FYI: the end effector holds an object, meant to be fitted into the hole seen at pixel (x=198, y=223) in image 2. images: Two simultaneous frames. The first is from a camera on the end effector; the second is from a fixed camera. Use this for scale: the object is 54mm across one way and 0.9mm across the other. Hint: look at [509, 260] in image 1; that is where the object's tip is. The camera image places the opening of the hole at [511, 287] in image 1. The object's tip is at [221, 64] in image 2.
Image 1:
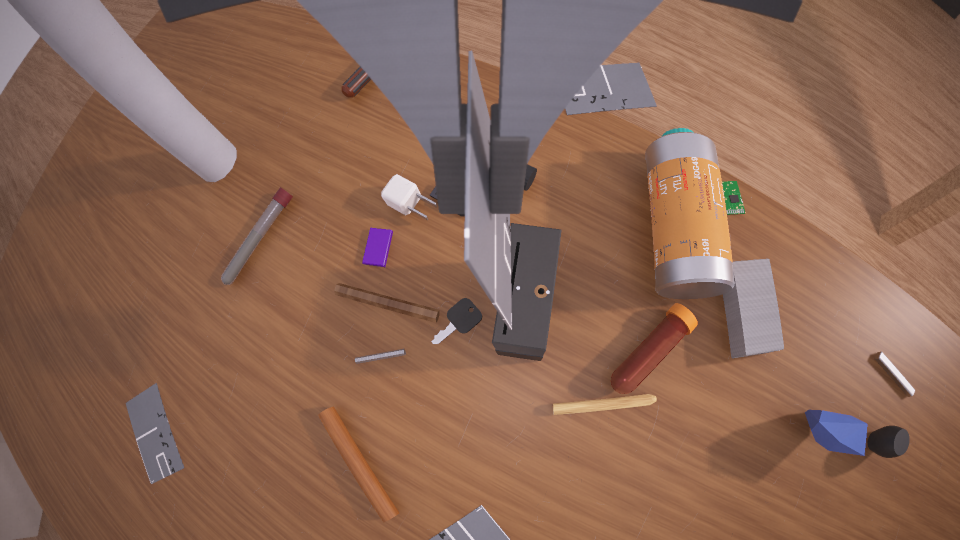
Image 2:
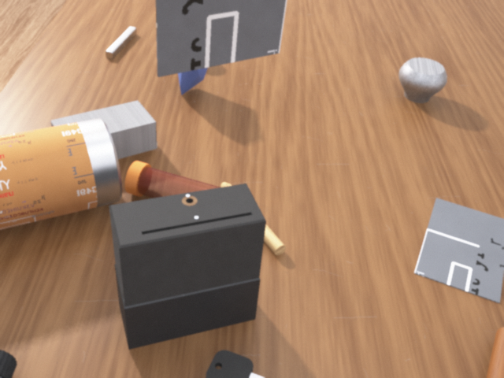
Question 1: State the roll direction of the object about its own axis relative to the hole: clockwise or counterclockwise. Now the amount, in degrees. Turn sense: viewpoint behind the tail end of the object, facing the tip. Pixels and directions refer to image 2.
Counterclockwise, 9.4 degrees
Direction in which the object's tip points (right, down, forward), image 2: [-0.09, 0.72, 0.69]
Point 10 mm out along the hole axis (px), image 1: [511, 283]
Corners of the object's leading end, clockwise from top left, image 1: [507, 201], [509, 201], [511, 326], [509, 326]
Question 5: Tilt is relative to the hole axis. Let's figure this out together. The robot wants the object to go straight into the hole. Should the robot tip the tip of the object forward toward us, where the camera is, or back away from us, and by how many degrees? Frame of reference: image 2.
Forward toward us, 4.2 degrees.
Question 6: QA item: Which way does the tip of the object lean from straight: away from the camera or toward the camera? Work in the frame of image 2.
The tip leans 4.2° away from the camera.
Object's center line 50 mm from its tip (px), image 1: [491, 208]
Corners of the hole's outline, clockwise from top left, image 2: [142, 231], [250, 212], [251, 214], [143, 234]
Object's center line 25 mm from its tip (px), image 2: [225, 5]
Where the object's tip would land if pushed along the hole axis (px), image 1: [513, 302]
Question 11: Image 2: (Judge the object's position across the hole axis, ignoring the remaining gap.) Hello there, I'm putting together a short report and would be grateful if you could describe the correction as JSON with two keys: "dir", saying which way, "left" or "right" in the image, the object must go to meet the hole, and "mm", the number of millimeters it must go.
{"dir": "left", "mm": 7.7}
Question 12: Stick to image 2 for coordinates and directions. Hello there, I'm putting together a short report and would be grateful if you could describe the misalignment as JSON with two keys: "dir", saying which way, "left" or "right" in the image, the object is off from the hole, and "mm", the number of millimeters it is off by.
{"dir": "right", "mm": 7.7}
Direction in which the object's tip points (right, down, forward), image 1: [0.16, 0.28, 0.95]
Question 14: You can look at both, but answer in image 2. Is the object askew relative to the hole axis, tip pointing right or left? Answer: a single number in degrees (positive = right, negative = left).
-1.0
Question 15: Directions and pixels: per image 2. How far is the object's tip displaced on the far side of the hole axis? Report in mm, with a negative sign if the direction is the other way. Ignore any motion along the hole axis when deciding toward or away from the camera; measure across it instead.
5.0
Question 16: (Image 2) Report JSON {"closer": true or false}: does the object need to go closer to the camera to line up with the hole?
{"closer": true}
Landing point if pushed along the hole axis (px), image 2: [214, 216]
